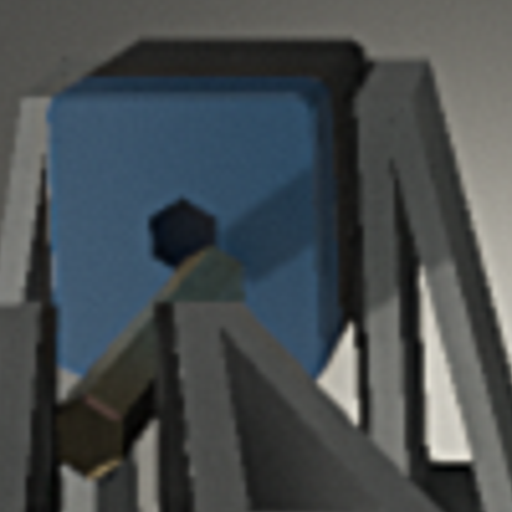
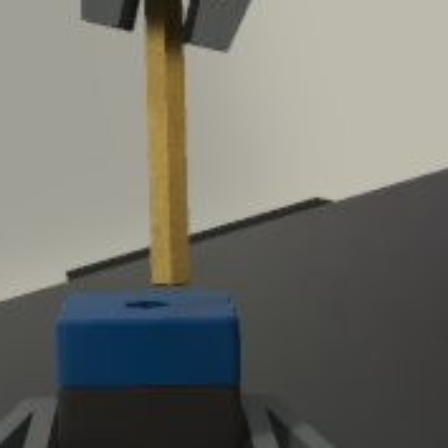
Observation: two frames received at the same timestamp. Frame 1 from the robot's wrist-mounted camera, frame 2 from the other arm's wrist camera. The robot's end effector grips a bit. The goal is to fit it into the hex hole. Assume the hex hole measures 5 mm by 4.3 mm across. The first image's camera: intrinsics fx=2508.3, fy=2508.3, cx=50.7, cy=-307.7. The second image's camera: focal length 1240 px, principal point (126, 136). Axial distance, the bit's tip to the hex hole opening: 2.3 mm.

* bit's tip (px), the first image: (215, 279)
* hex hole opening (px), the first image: (183, 237)
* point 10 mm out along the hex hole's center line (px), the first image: (149, 275)
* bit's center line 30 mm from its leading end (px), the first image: (96, 424)
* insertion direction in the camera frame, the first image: [0.25, -0.01, 0.97]
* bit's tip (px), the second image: (170, 283)
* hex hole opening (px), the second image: (147, 304)
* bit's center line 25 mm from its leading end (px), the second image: (164, 29)
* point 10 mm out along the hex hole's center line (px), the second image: (145, 204)
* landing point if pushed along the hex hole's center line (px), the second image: (171, 307)
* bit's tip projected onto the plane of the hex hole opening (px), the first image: (222, 270)

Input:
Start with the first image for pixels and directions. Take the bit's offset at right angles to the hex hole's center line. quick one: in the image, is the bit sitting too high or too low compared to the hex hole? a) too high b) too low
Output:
b

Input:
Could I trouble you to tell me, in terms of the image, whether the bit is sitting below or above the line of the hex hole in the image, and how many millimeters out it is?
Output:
Below, 2 mm

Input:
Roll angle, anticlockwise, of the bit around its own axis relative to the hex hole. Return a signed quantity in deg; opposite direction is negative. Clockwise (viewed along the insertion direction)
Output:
0

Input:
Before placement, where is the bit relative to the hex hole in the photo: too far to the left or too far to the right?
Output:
It's too far to the right.

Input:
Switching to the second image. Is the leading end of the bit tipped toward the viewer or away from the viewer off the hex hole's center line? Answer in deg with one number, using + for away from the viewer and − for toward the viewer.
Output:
0
